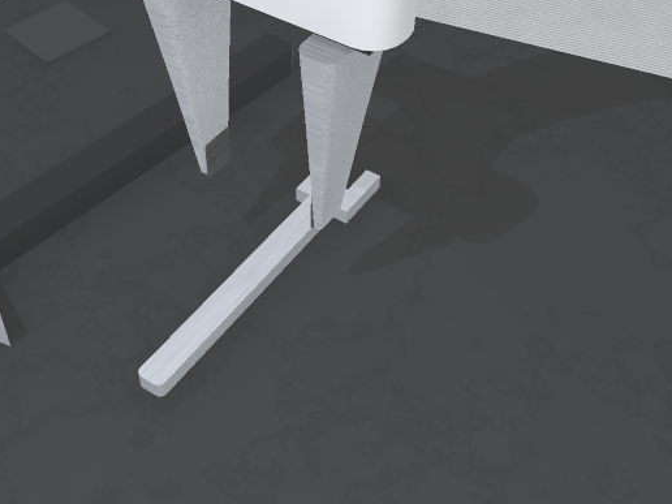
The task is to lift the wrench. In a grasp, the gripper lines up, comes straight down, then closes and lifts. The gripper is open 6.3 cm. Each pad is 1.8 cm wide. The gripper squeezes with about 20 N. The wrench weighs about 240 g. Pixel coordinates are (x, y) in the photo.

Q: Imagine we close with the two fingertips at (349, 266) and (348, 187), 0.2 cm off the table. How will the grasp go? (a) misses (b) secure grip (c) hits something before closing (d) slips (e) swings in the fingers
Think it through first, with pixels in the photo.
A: Way in: a finger hits the wrench at (363, 179).
Answer: c
